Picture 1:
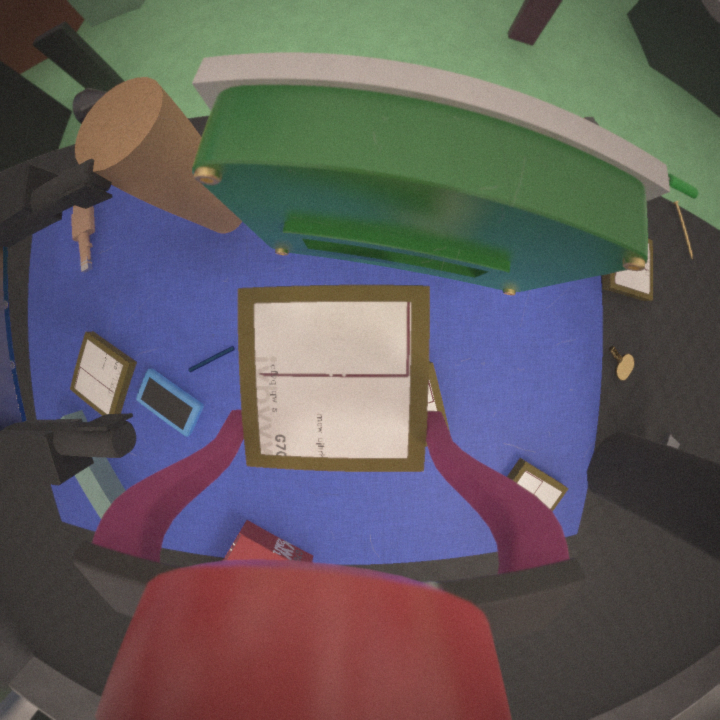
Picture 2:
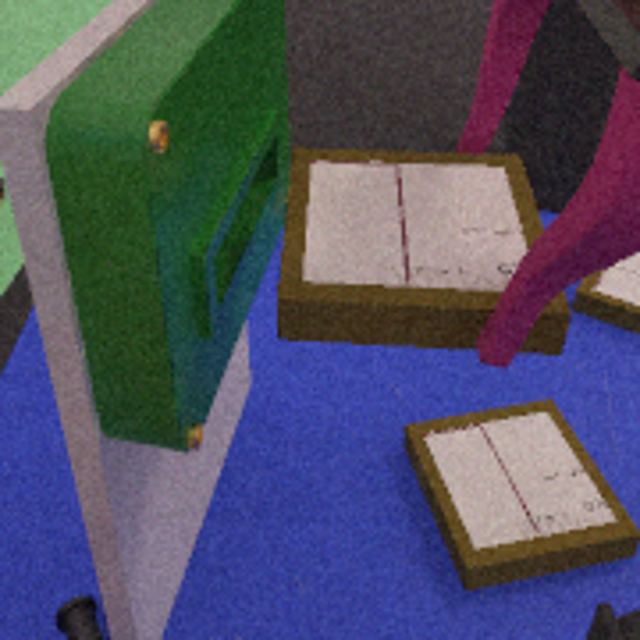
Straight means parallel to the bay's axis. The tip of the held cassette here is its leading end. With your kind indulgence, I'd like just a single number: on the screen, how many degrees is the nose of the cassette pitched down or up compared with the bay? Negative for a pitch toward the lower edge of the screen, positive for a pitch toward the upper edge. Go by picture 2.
-4°
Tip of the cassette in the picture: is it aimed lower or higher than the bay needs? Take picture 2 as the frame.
lower
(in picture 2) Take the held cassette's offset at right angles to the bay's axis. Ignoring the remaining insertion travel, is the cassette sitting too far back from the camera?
No.
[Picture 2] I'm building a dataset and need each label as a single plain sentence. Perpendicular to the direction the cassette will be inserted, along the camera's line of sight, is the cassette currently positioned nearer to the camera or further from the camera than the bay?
It is positioned nearer to the camera.
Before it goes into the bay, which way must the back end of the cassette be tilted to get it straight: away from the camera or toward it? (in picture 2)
The back end must be tilted 9° toward the camera.
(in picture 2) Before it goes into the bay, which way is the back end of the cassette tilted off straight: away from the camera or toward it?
The back end is tilted 9° away from the camera.
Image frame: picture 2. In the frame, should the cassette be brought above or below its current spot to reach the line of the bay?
Above
